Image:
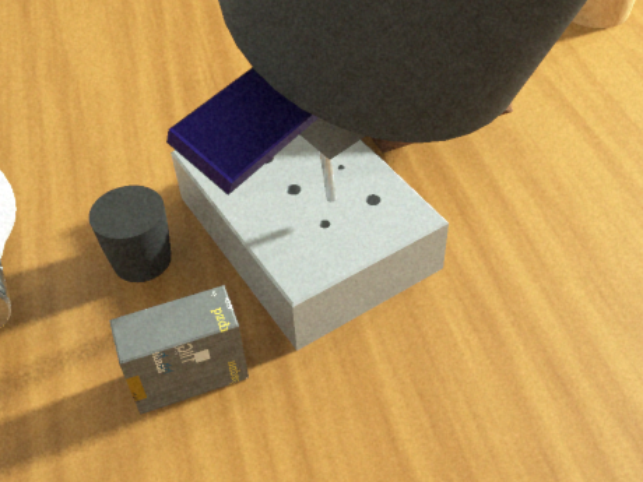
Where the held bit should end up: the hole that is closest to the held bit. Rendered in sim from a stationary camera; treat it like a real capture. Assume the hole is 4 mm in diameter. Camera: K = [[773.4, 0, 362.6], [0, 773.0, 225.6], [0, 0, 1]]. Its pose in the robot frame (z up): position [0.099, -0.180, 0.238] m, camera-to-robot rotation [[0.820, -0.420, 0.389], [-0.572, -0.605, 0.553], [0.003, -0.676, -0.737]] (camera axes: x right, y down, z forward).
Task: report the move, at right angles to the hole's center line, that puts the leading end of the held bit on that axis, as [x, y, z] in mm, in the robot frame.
[-4.3, -1.7, 0.0]
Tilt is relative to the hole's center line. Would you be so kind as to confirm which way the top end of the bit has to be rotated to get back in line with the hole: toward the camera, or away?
Away
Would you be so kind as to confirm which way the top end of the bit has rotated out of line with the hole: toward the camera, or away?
Toward
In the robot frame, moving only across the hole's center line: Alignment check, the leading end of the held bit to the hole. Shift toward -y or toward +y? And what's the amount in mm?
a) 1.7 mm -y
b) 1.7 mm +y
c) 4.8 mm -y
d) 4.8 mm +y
a
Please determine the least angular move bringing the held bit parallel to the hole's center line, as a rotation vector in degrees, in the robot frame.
[-2, 6, 0]
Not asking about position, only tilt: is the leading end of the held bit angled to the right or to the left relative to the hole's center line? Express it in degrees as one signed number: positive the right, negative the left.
3.7
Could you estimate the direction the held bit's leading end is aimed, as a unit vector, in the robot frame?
[0.10, 0.04, -0.99]
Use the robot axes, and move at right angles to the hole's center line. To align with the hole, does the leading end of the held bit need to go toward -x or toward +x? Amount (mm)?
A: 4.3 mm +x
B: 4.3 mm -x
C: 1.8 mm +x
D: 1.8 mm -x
B
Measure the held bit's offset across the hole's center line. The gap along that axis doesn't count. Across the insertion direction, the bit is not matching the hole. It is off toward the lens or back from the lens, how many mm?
Back from the lens, 3.7 mm.
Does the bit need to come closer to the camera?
Yes.
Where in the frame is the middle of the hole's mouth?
(324, 224)
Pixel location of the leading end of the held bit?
(331, 198)
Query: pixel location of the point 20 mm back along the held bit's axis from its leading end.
(326, 159)
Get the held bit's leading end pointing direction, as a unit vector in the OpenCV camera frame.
[0.06, 0.61, 0.79]
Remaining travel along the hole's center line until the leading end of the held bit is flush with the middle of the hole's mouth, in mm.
8.8 mm
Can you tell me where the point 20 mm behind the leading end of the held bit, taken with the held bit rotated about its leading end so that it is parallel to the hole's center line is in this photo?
(329, 156)
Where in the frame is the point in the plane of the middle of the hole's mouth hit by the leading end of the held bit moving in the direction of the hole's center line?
(332, 216)
